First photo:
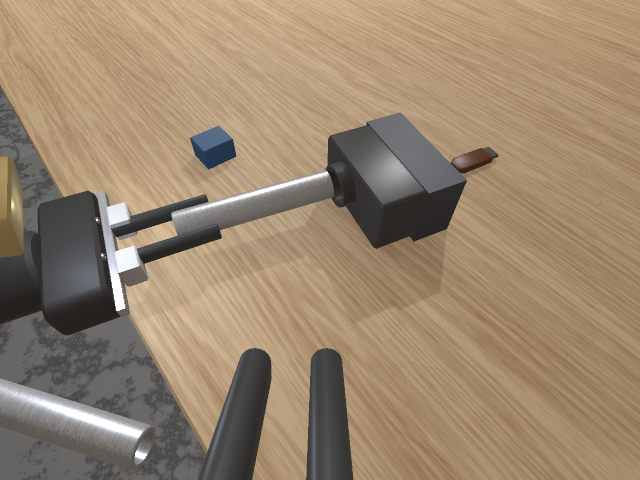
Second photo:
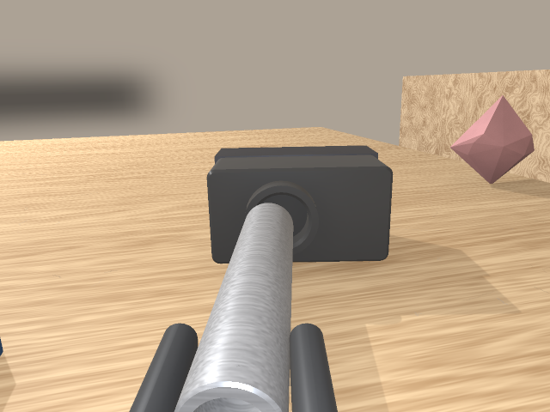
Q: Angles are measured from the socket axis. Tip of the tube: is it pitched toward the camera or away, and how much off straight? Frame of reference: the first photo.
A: Toward, 2°
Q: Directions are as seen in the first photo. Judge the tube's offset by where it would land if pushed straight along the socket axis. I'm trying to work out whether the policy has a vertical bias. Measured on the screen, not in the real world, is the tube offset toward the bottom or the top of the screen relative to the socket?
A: Top
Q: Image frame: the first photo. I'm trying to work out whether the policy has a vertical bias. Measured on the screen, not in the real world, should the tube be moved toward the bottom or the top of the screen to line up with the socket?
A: Bottom
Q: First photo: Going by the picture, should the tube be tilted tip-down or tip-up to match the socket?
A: tip-up
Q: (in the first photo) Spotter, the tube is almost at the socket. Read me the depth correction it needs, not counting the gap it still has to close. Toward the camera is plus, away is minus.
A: +5.0 mm
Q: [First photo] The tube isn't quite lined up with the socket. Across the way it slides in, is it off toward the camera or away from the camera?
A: away
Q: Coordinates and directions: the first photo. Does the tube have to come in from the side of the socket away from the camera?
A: Yes
